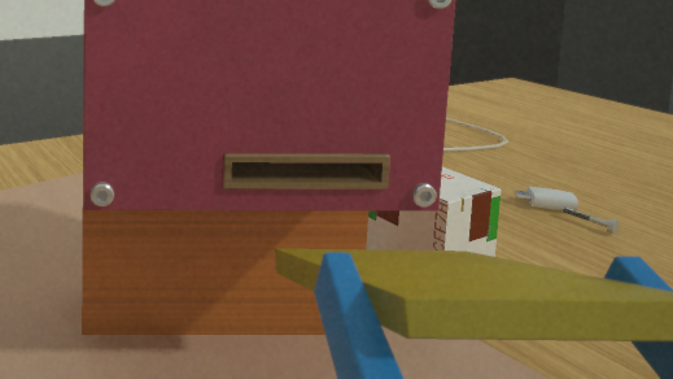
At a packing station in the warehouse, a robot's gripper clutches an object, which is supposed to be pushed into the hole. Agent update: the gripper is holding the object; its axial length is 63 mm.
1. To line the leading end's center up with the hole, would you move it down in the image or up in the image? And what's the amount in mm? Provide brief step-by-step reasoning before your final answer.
Leading end at (370,261), hole at (307,172)
Gap along the axis ≈ 45.0 mm
Pushed straight in, it lands at (305,182)
Its miss has a component of 9.9 px down in the image
Scale that way ≈ 3.29 px/mm
Offset = 9.9 / 3.29 = 3.0 mm
Answer: 3.0 mm up
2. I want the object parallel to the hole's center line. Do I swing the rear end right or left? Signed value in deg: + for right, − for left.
0
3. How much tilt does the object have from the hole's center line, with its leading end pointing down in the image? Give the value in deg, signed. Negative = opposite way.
22
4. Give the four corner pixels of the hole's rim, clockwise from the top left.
(232,162), (382,162), (381,182), (231,182)
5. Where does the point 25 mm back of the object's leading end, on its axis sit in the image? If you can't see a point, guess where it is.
(426,278)
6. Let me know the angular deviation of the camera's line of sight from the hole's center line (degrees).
28
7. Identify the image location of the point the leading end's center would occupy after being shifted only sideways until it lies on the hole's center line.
(372,249)
